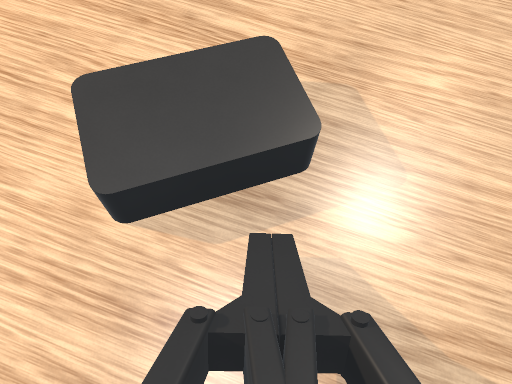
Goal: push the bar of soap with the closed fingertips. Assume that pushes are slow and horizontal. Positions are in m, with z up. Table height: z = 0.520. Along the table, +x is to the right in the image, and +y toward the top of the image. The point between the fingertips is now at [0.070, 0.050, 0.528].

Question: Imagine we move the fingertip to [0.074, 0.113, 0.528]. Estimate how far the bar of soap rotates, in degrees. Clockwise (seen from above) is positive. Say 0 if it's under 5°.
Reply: -34

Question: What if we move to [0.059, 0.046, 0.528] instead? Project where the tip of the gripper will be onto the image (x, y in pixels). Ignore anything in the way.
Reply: [239, 260]

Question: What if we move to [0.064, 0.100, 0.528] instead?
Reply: [254, 135]
